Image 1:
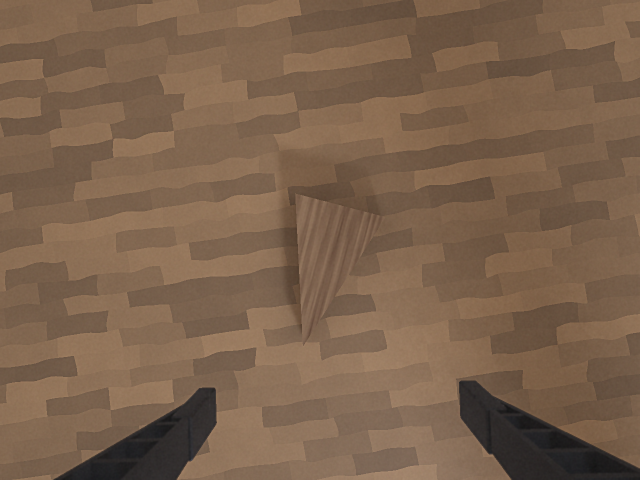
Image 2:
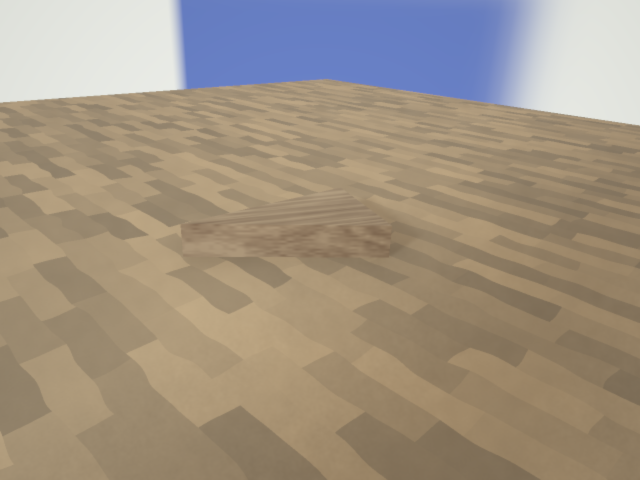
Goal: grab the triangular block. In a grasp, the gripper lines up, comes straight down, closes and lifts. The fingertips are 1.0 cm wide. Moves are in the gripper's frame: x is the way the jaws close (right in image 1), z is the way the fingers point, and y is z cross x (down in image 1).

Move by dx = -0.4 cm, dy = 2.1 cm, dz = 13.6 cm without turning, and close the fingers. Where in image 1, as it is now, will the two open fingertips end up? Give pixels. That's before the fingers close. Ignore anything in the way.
(268, 362) and (391, 358)

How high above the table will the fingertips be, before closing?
0.5 cm

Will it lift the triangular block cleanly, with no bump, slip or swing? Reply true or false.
false

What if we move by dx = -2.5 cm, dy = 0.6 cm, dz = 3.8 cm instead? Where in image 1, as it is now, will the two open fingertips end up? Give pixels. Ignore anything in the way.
(184, 388) and (374, 382)

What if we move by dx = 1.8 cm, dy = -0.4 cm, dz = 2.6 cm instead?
(277, 371) and (482, 365)

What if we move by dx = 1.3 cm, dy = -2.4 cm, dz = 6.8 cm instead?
(277, 307) and (440, 301)

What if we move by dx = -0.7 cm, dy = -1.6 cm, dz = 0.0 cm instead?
(196, 358) and (437, 351)

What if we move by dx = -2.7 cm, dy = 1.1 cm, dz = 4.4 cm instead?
(186, 394) and (369, 389)

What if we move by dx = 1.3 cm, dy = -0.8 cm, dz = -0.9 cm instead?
(246, 390) and (506, 383)

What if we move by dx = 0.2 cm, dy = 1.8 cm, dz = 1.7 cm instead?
(235, 438) and (453, 432)

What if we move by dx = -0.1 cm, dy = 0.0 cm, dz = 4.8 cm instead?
(244, 367) and (425, 361)
